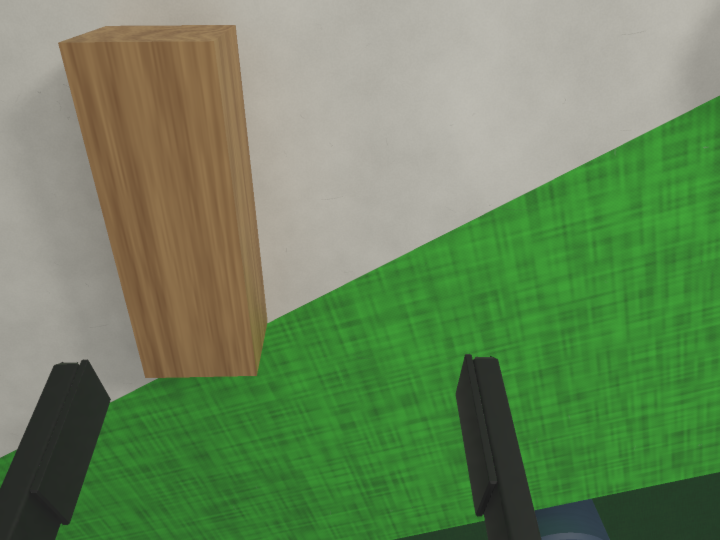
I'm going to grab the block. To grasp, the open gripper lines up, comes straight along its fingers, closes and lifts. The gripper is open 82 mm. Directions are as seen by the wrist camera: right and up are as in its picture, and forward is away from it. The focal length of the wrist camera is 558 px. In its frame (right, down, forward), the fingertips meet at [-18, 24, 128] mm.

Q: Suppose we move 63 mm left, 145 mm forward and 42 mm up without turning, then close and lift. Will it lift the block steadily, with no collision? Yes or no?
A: Yes
